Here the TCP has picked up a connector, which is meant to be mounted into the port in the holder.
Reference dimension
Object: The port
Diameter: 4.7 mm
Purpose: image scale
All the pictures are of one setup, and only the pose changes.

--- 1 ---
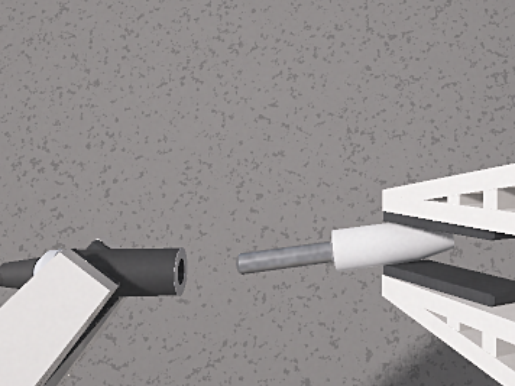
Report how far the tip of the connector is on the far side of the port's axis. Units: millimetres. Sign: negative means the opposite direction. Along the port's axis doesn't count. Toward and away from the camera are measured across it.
1.7
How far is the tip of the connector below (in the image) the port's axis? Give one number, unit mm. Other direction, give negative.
-1.2
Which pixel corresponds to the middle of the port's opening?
(180, 271)

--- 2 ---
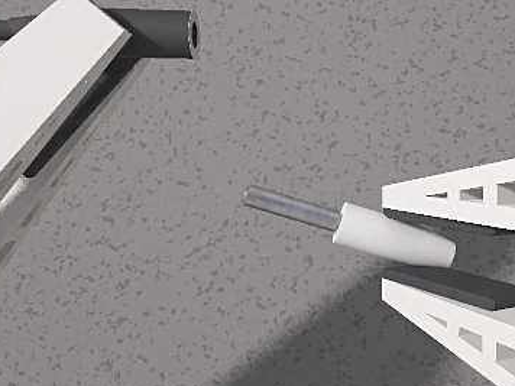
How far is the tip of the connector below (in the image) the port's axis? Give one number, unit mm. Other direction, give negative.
28.3
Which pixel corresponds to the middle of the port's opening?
(194, 35)

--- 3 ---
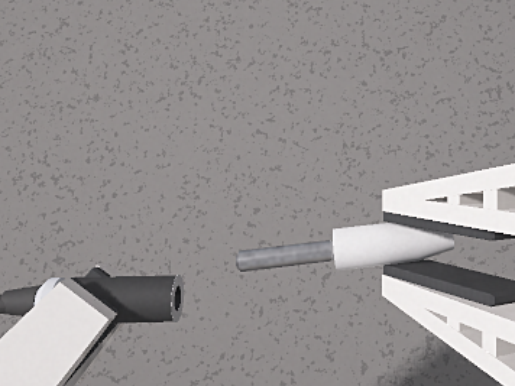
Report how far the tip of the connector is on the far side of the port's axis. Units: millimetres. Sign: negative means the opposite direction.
-4.0
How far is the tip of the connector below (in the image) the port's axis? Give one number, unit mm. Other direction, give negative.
-6.5
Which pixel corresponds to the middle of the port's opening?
(177, 298)

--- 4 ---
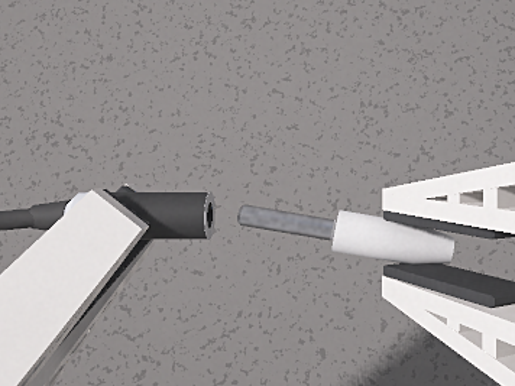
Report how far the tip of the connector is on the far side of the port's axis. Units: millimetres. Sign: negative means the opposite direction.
1.7
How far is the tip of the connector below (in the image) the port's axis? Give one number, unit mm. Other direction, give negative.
-0.2
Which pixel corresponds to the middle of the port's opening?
(209, 215)
